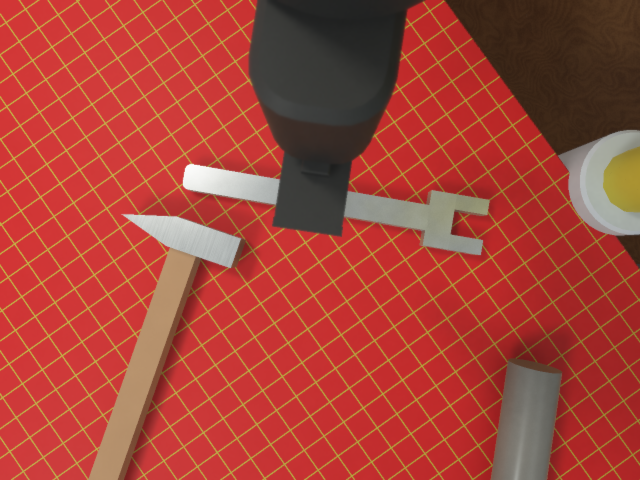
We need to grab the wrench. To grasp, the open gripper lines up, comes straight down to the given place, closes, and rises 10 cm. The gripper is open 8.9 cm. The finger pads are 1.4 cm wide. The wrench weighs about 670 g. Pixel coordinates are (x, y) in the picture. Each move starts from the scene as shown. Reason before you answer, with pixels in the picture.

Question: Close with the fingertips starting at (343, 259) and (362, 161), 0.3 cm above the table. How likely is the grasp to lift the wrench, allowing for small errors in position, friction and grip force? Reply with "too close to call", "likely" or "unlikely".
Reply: Way in: clear.
The fingers overlap it by 1.0 cm from their tips.
Width at the pads: 2.1 cm
Once gripped, the pads press on it head-on.
Weight: about 670 g
Center of mass: (347, 204), 0.6 cm horizontally from the middle of where it's gripped
The pads can hold that.
Answer: likely

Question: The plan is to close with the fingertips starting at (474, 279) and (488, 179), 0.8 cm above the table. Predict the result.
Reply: Way in: clear.
The fingers overlap it by 0.5 cm from their tips.
Width at the pads: 4.8 cm
Once gripped, the pads press on it head-on.
Weight: about 670 g
Center of mass: (347, 204), 11.7 cm horizontally from the middle of where it's gripped
That's more twist than the pads can resist.
Answer: It swings in the fingers, since they grip too far from its center of mass.

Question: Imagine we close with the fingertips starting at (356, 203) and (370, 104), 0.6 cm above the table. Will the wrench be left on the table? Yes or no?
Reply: Way in: a finger hits the wrench at (348, 202).
Answer: Yes

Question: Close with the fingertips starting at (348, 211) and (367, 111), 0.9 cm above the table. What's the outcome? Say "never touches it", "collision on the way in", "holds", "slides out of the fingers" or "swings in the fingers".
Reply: Way in: a finger hits the wrench at (357, 212).
Answer: collision on the way in

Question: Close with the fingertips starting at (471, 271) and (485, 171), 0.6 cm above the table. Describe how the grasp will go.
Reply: Way in: clear.
The fingers overlap it by 0.7 cm from their tips.
Width at the pads: 4.7 cm
Once gripped, the pads press on it head-on.
Weight: about 670 g
Center of mass: (347, 204), 11.6 cm horizontally from the middle of where it's gripped
That's more twist than the pads can resist.
Answer: It swings in the fingers, since they grip too far from its center of mass.

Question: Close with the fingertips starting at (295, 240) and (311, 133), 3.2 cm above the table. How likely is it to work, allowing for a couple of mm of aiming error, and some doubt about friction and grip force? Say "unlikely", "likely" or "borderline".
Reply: Way in: clear.
Between the pads: nothing. They close 1.9 cm short of it.
Answer: unlikely

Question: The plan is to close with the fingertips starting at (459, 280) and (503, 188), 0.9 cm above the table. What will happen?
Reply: Way in: clear.
The fingers overlap it by 0.4 cm from their tips.
Width at the pads: 1.4 cm
Once gripped, the pads press on it about 10° from head-on.
Weight: about 670 g
Center of mass: (347, 204), 11.7 cm horizontally from the middle of where it's gripped
That's more twist than the pads can resist.
Answer: It swings in the fingers, since they grip too far from its center of mass.
